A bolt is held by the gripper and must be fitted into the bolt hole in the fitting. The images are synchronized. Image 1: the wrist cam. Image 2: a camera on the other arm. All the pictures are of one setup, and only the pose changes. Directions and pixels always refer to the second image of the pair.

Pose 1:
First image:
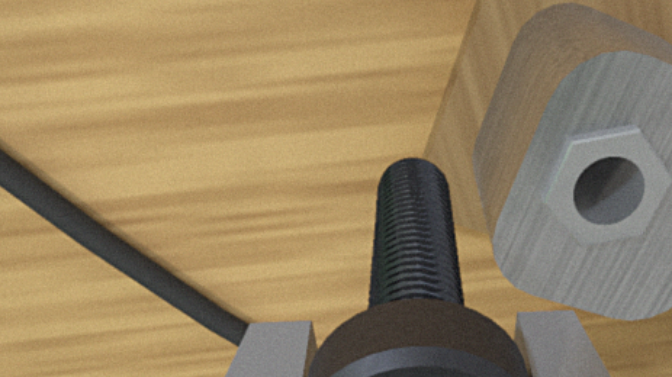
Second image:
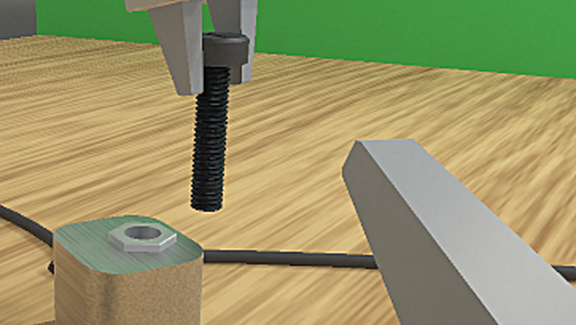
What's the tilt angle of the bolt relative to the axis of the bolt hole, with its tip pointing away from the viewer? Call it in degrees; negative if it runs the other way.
0
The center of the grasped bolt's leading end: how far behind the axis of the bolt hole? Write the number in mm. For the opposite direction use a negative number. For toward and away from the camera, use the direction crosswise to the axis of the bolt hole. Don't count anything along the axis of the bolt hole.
26

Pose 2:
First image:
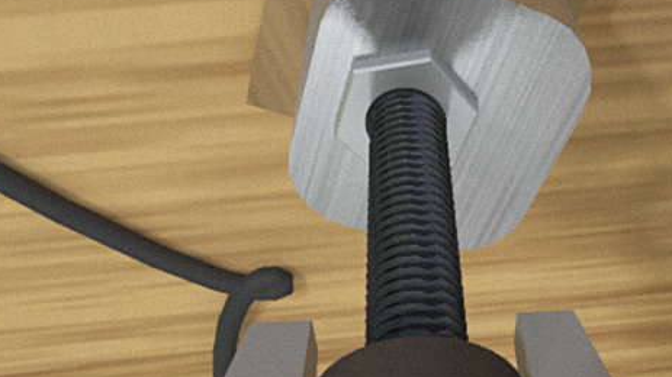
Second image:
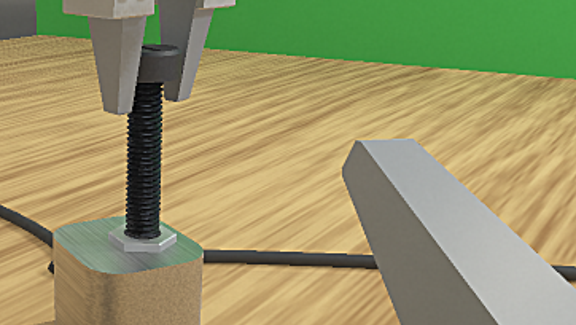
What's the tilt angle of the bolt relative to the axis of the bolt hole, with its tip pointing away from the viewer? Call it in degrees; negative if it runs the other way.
0
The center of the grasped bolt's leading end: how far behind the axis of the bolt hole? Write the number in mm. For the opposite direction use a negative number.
0
